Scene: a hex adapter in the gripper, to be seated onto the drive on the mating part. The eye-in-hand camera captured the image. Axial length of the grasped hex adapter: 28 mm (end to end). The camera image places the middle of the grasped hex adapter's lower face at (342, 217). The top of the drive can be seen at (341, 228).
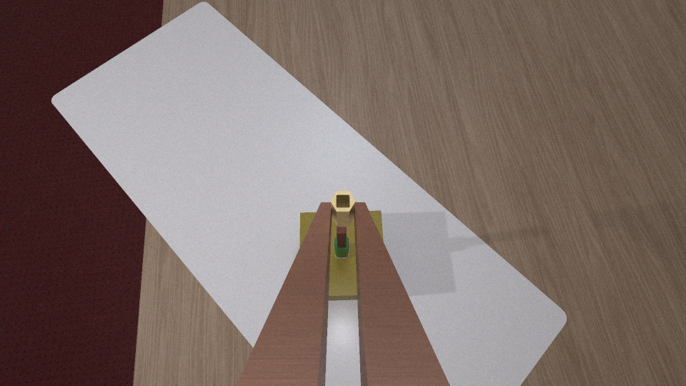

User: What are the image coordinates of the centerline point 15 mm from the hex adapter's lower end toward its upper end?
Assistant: (342, 209)

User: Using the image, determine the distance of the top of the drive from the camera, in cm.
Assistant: 22.3 cm

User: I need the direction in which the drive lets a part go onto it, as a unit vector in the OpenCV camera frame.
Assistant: [0.00, 0.36, 0.93]

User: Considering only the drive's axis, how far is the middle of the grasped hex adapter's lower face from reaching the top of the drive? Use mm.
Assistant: 21.8 mm

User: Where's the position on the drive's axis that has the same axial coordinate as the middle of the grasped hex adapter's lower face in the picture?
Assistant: (341, 218)

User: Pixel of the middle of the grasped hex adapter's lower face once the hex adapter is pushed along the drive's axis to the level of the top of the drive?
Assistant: (342, 227)

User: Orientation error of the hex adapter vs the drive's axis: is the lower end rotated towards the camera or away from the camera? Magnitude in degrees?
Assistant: 0°

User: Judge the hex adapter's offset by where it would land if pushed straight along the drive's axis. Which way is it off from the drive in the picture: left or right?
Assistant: Right

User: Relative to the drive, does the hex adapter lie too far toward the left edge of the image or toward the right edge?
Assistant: It lies too far toward the right edge.

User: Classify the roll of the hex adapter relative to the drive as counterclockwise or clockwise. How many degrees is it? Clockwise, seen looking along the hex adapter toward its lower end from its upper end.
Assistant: 2° clockwise

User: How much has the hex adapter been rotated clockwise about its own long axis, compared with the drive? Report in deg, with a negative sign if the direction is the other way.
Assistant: 2

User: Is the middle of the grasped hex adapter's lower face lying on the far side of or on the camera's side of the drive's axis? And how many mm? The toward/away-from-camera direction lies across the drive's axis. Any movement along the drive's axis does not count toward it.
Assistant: 0.5 mm to the far side
